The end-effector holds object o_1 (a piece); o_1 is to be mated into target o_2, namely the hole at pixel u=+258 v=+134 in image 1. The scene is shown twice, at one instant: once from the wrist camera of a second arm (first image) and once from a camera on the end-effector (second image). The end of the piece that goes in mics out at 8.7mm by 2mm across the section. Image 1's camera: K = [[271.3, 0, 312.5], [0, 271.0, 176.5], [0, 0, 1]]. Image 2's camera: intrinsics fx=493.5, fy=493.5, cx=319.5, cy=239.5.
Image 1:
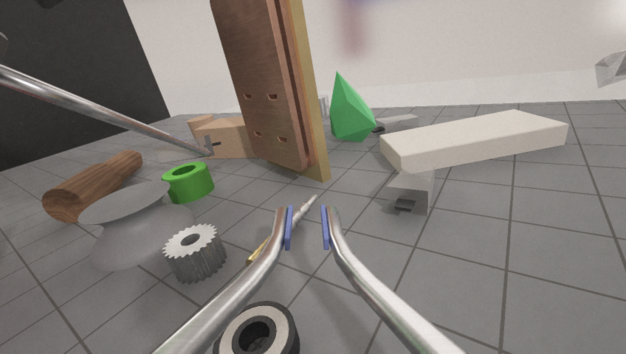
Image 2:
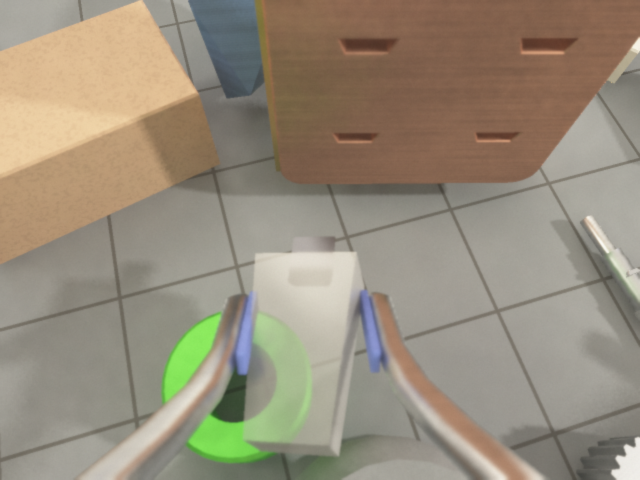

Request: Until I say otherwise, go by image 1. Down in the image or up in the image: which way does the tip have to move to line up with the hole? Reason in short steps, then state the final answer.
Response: Tip at (219, 143), hole at (258, 134)
Gap along the axis ≈ 25.8 mm
Pushed straight in, it lands at (251, 131)
Its miss has a component of 4.5 px up in the image
Scale that way ≈ 1.38 px/mm
Offset = 4.5 / 1.38 = 3.3 mm
Final answer: Down

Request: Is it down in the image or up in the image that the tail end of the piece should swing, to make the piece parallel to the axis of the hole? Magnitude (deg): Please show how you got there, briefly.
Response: Tip at (219, 143)
30 mm back along its center line: (173, 152)
If it were straight, that would be at (176, 158)
The difference has a component of 6.9 px up in the image
At about 1.59 px/mm, that's 6.9 / 1.59 = 4.3 mm
Its tail end leans asin(4.3 / 30) = 8° that way, so its tip points down in the image
Final answer: Down, 8°

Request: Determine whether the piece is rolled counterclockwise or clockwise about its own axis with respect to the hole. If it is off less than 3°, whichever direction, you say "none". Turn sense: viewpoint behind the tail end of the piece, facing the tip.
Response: Counterclockwise

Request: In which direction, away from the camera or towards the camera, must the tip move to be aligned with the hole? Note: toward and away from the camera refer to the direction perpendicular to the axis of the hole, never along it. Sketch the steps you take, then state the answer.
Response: Image 1: tip at (219, 143), hole at (258, 134)
Image 2: tip at (315, 239), hole at (355, 138)
Let g be the gap along the axis, d the offset away from image 1's camera, and s the offset downward in image 1
s ≈ -3.3 mm
In image 1 it looks 27.2 mm out along the axis: 0.91 g + 0.42 d = 27.2
In image 2 it looks -9.4 mm across the axis (right is positive): -0.99 d + 0.15 s = -9.4
Solving: g = 25.7 mm, d = 9.0 mm
Final answer: Towards

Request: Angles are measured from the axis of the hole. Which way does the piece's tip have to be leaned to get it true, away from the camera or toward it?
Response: Away
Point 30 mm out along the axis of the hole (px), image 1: (219, 148)
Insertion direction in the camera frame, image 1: [0.75, -0.40, 0.52]
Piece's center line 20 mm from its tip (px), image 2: (305, 331)
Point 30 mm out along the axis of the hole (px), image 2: (362, 259)
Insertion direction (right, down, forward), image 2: [-0.02, -0.91, 0.42]
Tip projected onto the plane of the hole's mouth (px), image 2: (314, 136)
